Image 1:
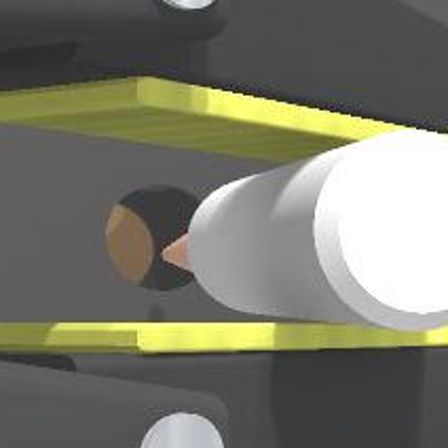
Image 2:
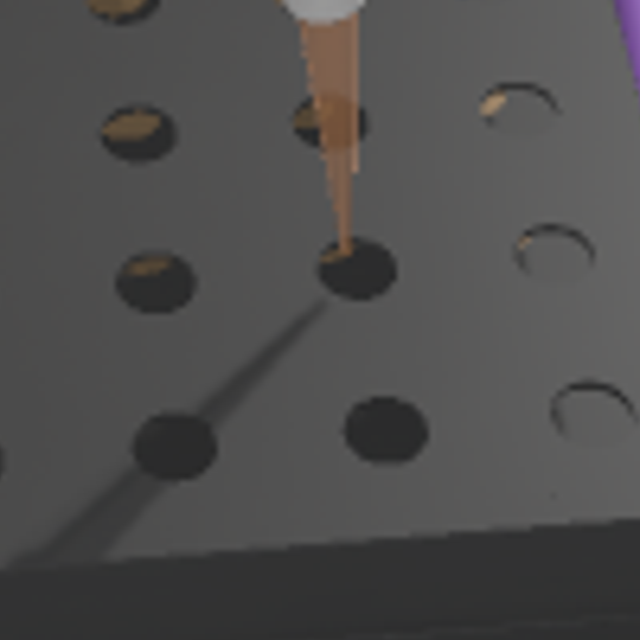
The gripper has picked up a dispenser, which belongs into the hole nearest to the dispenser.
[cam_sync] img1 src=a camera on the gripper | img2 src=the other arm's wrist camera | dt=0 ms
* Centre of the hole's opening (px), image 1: x=163, y=237
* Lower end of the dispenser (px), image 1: x=169, y=254
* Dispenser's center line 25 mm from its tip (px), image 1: x=209, y=250
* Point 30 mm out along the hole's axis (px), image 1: x=252, y=222
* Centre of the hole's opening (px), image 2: x=356, y=268
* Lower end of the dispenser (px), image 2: x=347, y=253
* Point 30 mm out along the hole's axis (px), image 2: x=371, y=121
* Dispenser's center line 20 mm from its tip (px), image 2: x=338, y=150
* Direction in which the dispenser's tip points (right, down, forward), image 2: [0.09, 0.58, 0.81]
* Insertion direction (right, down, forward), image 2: [-0.03, 0.54, 0.84]
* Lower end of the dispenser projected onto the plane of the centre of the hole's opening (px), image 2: x=345, y=275
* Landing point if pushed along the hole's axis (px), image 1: x=156, y=256
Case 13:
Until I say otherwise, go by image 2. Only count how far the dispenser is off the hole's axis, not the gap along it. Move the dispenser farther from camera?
Yes
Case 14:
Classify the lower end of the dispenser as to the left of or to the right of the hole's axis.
Left
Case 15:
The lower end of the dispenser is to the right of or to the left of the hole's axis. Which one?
Left
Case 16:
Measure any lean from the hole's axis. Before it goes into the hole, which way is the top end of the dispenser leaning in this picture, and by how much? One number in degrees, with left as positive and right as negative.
7°
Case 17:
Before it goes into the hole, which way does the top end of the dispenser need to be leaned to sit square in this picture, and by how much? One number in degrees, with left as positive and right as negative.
-7°
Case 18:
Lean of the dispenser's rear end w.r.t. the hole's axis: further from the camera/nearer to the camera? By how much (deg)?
2 degrees further
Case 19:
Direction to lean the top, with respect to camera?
Toward the camera.
